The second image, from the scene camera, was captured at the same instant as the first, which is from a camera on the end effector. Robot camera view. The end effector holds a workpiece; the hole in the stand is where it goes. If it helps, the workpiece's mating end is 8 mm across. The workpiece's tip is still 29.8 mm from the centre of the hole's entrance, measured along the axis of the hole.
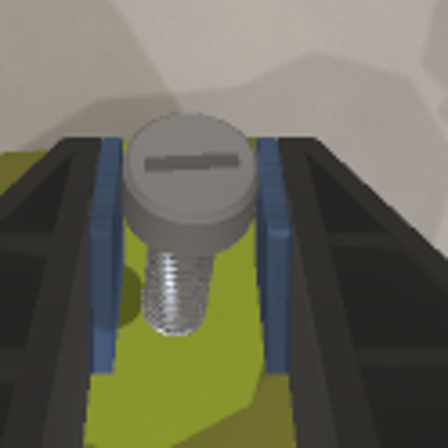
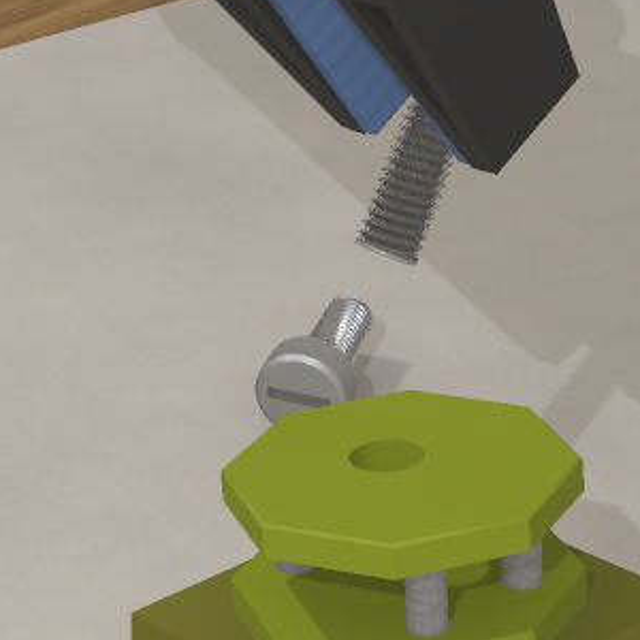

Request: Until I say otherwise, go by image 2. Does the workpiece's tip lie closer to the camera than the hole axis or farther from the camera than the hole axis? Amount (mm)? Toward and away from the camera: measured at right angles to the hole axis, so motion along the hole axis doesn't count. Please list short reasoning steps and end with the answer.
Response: Tip at (385, 254), hole at (386, 455)
Gap along the axis ≈ 29.8 mm
Pushed straight in, it lands at (400, 485)
Its miss has a component of 30.8 px closer to the camera
Scale that way ≈ 3.54 px/mm
Offset = 30.8 / 3.54 = 8.7 mm
=> 8.7 mm closer
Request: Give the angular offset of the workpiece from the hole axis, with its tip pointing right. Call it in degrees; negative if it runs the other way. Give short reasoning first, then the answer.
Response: Tip at (385, 254)
10 mm back along its center line: (416, 172)
If it were straight, that would be at (380, 171)
The difference has a component of 35.7 px right
At about 8.74 px/mm, that's 35.7 / 8.74 = 4.1 mm
Its tail end leans asin(4.1 / 10) = 24° that way, so its tip points left
=> -24
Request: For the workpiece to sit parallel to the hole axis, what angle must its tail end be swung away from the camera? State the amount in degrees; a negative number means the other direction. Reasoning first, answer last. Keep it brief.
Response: If it were straight, the workpiece would be seen about 69° from end-on
It's seen about 85° from end-on
Its tail end leans 85 - 69 = 16° farther from the camera, so its tip points closer to the camera
=> -16
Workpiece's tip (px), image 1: (173, 309)
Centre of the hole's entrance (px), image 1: (111, 295)
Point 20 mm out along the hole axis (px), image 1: (110, 282)
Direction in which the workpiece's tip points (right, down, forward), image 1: [-0.08, 0.74, 0.66]
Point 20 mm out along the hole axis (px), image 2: (376, 304)
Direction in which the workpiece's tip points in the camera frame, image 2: [-0.36, 0.92, 0.18]
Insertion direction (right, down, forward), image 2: [0.03, 0.87, 0.48]
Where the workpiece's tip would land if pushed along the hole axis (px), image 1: (166, 324)
